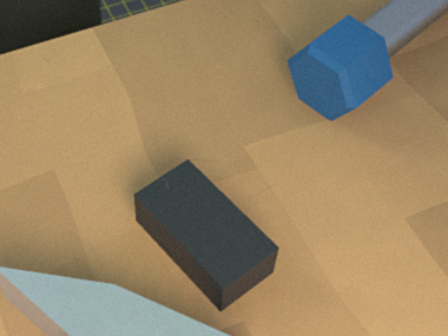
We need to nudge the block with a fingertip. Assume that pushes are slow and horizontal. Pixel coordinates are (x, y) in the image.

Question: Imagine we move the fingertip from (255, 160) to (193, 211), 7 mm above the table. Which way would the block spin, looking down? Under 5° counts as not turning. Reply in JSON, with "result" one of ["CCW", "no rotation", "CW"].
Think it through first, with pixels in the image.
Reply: In the image, it goes mostly left.
The center of mass is at (203, 233). Projected to the push's height, it's at (203, 238).
The push's line passes above the center of mass.
Pushing left, above the center of mass, turns it counterclockwise.
Answer: {"result": "CCW"}
